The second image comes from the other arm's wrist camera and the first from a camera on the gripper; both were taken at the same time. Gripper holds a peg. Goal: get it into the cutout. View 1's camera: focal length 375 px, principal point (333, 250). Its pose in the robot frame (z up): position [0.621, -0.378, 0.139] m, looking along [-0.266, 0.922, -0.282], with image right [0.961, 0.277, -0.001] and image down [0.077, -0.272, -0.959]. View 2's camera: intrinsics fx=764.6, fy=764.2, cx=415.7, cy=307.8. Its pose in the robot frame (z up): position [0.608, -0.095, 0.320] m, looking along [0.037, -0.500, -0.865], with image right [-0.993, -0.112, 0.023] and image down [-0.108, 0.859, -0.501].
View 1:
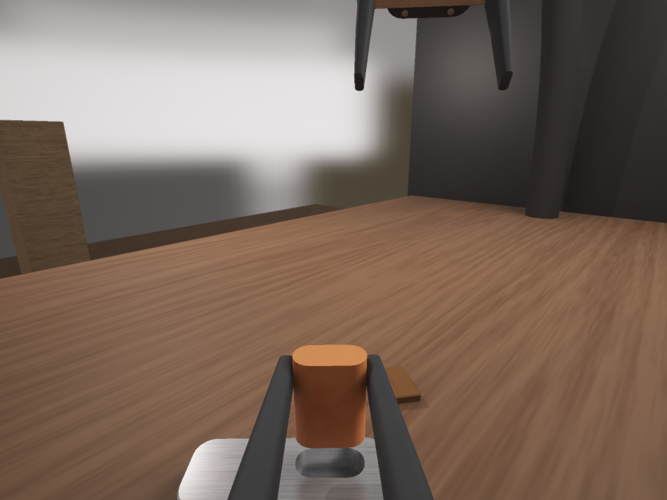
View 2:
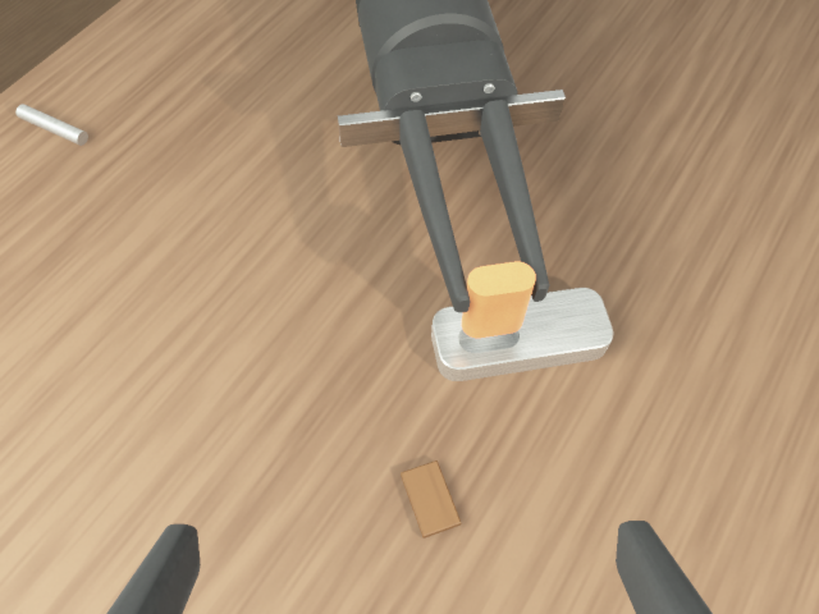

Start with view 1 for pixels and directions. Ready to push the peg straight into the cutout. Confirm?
Yes. It's lined up and straight, so push it straight in.
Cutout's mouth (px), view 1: (330, 462)
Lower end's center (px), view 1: (330, 434)
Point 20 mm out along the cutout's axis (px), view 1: (329, 421)
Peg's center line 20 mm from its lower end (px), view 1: (329, 390)
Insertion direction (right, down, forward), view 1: [0.00, 0.96, 0.28]
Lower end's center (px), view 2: (492, 321)
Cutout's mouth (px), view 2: (489, 336)
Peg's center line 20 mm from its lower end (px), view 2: (497, 298)
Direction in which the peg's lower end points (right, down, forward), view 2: [-0.02, 0.50, 0.87]
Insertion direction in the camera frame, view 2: [-0.02, 0.50, 0.87]
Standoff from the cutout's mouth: 13.8 mm
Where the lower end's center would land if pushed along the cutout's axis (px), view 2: (488, 336)
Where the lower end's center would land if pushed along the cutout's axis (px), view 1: (330, 462)
